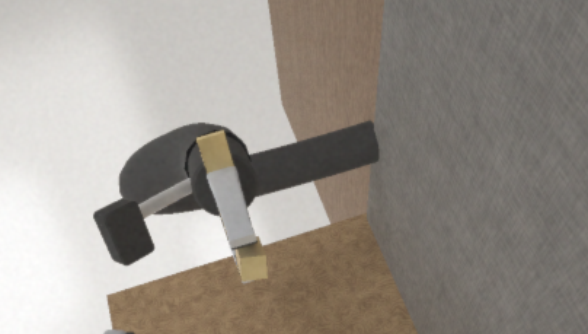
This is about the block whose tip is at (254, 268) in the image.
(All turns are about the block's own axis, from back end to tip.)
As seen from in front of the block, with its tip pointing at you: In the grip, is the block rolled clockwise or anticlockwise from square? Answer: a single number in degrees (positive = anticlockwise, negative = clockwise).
-10
